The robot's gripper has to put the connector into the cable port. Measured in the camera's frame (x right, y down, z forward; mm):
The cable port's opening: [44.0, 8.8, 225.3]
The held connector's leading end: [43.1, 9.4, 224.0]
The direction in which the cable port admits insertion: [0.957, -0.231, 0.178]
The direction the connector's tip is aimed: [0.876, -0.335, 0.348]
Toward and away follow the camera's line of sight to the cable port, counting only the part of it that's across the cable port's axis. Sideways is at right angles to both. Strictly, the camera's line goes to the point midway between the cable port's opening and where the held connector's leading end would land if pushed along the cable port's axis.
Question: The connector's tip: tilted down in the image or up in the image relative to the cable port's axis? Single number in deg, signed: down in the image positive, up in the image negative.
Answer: -8
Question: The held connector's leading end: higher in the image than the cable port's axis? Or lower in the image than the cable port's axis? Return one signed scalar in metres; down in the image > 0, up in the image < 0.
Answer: 0.0005
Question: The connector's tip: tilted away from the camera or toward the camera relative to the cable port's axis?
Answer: away
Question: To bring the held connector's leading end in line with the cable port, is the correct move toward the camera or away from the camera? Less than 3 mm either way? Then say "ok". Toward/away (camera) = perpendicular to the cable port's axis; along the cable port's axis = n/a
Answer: ok
